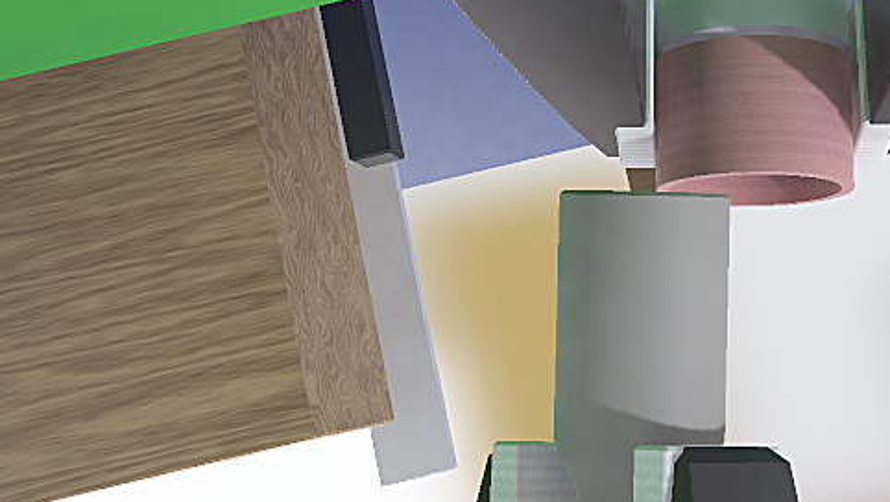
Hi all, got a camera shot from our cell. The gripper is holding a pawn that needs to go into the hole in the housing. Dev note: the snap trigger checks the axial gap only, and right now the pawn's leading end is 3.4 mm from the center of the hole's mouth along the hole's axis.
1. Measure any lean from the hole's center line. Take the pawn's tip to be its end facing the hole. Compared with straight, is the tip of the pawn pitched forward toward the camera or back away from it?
The tip is pitched forward toward the camera.

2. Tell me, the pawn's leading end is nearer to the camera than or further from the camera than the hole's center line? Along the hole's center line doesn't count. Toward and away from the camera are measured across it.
Nearer

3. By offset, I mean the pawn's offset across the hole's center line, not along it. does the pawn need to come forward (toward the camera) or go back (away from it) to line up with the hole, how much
back, 19.0 mm
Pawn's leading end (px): [645, 192]
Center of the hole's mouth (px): [754, 190]
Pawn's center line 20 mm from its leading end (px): [641, 354]
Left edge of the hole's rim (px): [668, 191]
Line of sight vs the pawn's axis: 89°
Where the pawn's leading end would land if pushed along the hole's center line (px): [645, 165]
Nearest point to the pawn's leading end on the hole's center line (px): [755, 214]
